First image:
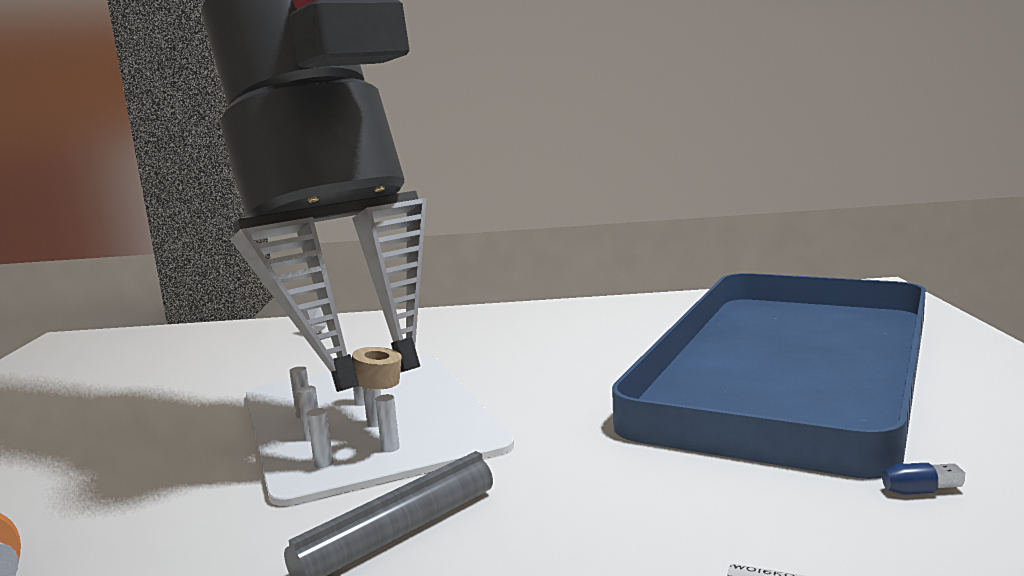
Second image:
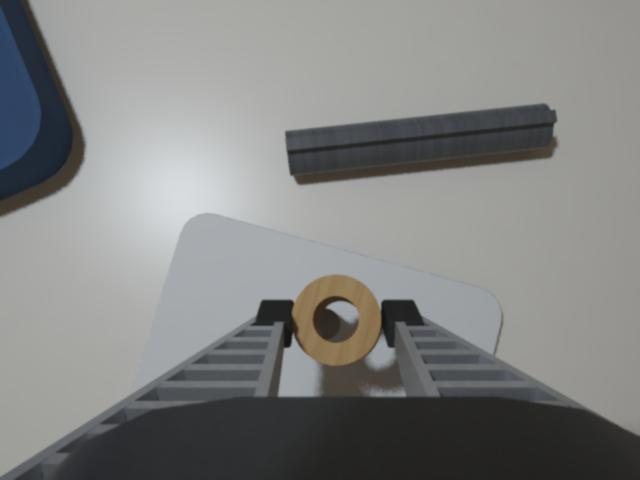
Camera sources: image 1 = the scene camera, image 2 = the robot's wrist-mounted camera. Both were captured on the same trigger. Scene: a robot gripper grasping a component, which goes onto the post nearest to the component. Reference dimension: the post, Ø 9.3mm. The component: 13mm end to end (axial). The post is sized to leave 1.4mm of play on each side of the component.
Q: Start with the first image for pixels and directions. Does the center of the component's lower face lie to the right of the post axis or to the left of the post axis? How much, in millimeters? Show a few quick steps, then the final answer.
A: Leading end at (375, 380), post at (384, 397)
Gap along the axis ≈ 10.8 mm
Pushed straight on, it lands at (377, 400)
Its miss has a component of 7.3 px to the left
Scale that way ≈ 2.07 px/mm
Offset = 7.3 / 2.07 = 3.5 mm
Answer: 3.5 mm left

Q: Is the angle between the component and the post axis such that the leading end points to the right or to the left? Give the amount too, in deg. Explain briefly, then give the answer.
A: Leading end at (375, 380)
10 mm back along its center line: (376, 361)
If it were straight, that would be at (373, 360)
The difference has a component of 3.6 px to the right
At about 2.1 px/mm, that's 3.6 / 2.1 = 1.7 mm
Its rear end leans asin(1.7 / 10) = 10° that way, so its leading end points to the left
Answer: 10° left

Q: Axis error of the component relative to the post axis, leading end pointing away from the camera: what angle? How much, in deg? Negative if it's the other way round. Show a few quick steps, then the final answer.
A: If it were straight, the component would be seen about 70° from end-on
It's seen about 68° from end-on
Its rear end leans 70 - 68 = 2° nearer to the camera, so its leading end points further from the camera
Answer: +2

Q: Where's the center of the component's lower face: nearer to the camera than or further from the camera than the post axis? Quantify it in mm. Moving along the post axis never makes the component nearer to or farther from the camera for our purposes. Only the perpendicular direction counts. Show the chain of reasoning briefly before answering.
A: Leading end at (375, 380), post at (384, 397)
Gap along the axis ≈ 10.8 mm
Pushed straight on, it lands at (377, 400)
Its miss has a component of 2.0 px nearer to the camera
Scale that way ≈ 0.76 px/mm
Offset = 2.0 / 0.76 = 2.6 mm
Answer: 2.6 mm nearer
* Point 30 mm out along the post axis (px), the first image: (378, 340)
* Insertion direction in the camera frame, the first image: [0.07, 0.96, 0.26]
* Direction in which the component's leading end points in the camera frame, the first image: [-0.11, 0.96, 0.26]
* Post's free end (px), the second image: (325, 323)
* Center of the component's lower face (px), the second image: (340, 322)
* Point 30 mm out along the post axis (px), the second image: (325, 329)
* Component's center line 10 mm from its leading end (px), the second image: (336, 320)
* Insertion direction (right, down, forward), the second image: [0.00, 0.11, 0.99]
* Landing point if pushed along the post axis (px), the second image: (339, 321)

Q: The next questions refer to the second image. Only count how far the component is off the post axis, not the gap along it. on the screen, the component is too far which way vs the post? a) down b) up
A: b
